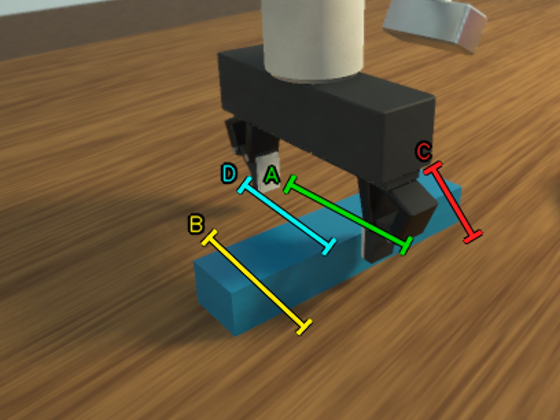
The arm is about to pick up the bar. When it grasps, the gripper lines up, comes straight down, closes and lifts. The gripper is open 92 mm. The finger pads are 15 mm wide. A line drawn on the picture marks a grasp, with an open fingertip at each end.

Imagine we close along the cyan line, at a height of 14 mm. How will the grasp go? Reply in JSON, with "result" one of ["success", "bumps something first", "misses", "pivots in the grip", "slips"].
{"result": "bumps something first"}
